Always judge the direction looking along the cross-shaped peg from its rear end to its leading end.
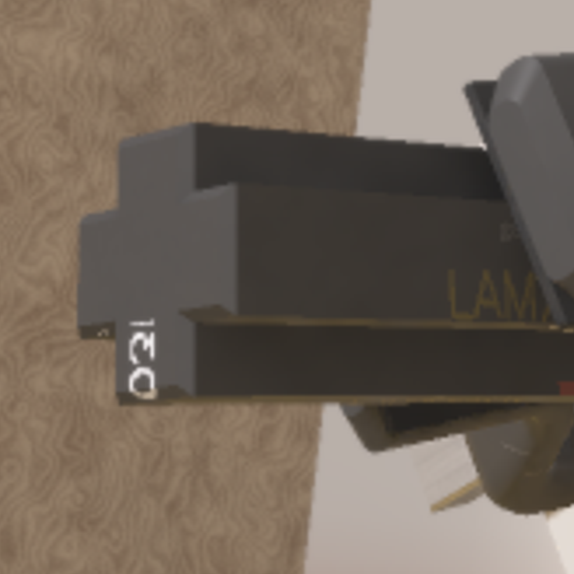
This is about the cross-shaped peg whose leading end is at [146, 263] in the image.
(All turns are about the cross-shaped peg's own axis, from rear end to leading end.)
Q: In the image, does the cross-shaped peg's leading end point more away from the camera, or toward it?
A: toward

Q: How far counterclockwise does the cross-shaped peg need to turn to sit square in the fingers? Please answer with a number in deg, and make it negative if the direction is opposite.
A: -19
